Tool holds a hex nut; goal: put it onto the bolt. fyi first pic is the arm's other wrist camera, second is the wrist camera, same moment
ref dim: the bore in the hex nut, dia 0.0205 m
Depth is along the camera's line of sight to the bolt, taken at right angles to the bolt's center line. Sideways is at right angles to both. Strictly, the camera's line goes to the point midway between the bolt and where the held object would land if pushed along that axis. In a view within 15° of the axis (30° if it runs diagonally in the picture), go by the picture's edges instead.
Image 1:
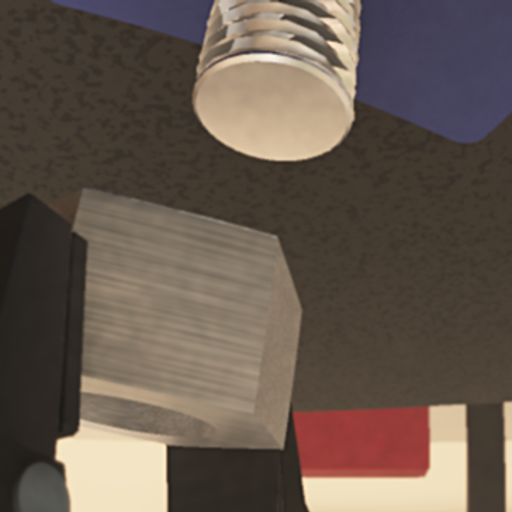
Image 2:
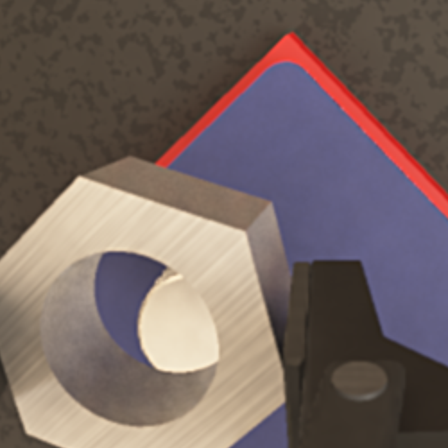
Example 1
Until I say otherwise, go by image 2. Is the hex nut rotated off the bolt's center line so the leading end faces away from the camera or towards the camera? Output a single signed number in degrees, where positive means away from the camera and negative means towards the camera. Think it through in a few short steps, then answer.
If it were straight, the hex nut would be seen about 21° from end-on
It's seen about 24° from end-on
Its tail end leans 24 - 21 = 3° away from the camera, so its leading end points towards the camera
Final answer: -3
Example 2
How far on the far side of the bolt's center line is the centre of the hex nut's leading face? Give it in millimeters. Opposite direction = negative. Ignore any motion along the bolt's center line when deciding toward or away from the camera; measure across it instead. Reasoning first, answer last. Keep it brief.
Image 2: leading end at (169, 297), bolt at (197, 333)
Image 1: leading end at (151, 269), bolt at (271, 114)
Let g be the gap along the axis, d the offset away from image 2's camera, and s the offset to the right in image 2
s ≈ -6.0 mm
In image 2 it looks -2.4 mm out along the axis: 0.38 g + 0.92 d + 0.06 s = -2.4
In image 1 it looks 19.3 mm out along the axis: 0.76 g - 0.01 d - 0.64 s = 19.3
Solving: g = 20.2 mm, d = -10.6 mm
Final answer: -10.6
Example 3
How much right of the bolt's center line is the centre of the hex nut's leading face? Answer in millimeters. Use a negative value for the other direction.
-6.0
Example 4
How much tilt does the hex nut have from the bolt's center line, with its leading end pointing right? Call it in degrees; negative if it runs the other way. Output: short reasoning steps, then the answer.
Leading end at (169, 297)
10 mm back along its center line: (145, 321)
If it were straight, that would be at (151, 322)
The difference has a component of 5.1 px left
At about 8.7 px/mm, that's 5.1 / 8.7 = 0.6 mm
Its tail end leans asin(0.6 / 10) = 3° that way, so its leading end points right
Final answer: 3
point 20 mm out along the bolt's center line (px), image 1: (245, 261)
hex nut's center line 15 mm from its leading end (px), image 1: (125, 397)
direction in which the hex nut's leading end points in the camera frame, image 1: [0.19, -0.94, 0.27]
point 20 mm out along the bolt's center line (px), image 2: (171, 383)
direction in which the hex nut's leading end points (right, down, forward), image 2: [0.09, -0.05, 0.99]
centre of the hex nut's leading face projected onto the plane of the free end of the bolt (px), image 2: (197, 258)
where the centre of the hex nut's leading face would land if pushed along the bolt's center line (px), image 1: (185, 131)
